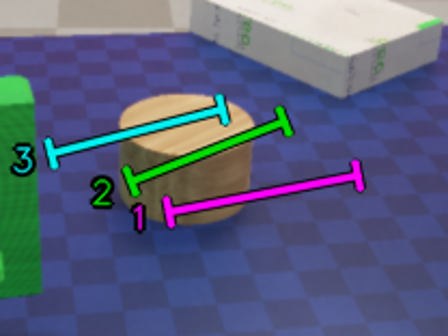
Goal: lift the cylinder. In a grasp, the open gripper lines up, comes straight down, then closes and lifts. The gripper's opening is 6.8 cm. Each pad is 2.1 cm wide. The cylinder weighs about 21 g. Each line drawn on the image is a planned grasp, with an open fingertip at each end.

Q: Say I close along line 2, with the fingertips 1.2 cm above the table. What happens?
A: It's held firmly, and lifts cleanly.
